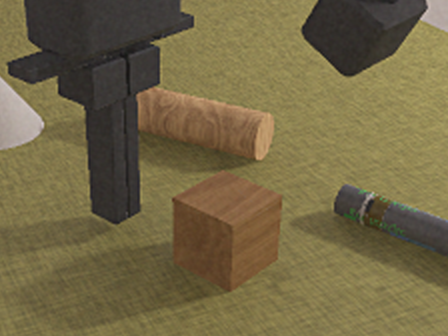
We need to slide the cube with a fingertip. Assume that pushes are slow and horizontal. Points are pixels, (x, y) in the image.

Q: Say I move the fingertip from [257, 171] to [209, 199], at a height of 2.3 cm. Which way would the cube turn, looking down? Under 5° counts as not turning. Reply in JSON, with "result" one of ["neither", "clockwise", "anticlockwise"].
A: {"result": "anticlockwise"}
